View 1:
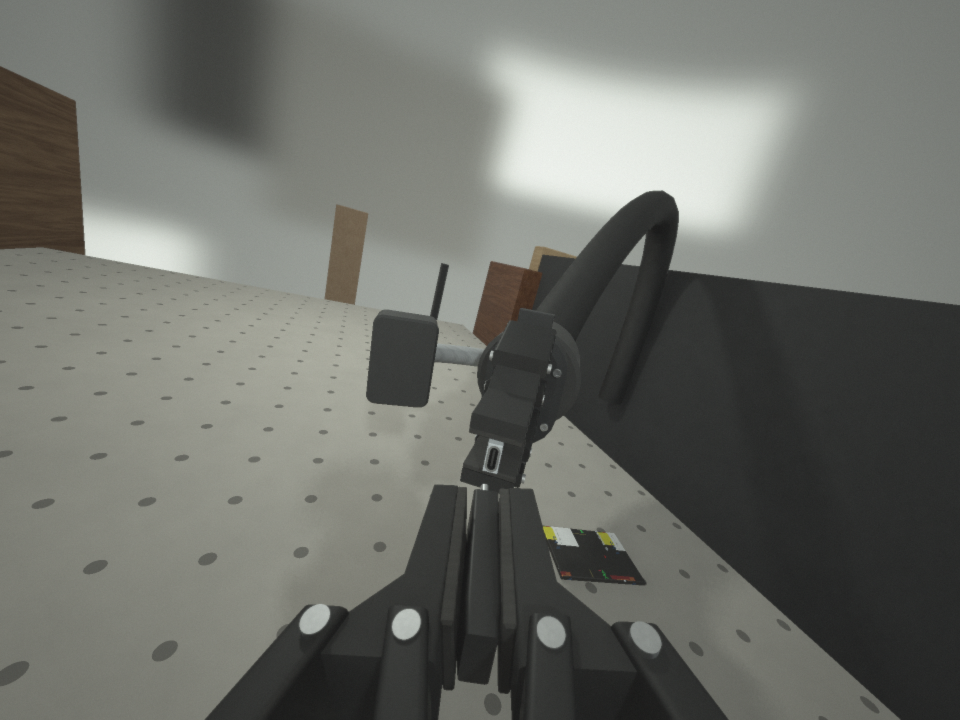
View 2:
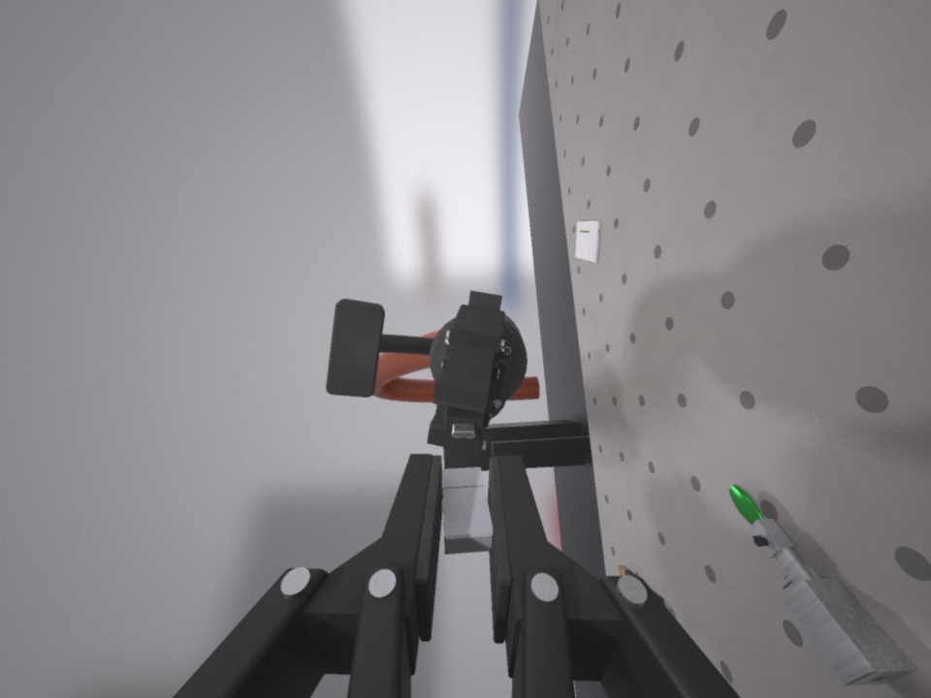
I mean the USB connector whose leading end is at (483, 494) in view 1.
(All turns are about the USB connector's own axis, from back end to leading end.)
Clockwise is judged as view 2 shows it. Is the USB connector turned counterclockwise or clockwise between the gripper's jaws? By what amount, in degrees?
counterclockwise, 7°

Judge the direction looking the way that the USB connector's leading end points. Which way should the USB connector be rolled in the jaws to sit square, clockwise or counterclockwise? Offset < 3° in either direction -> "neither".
counterclockwise

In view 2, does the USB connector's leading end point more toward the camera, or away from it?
toward
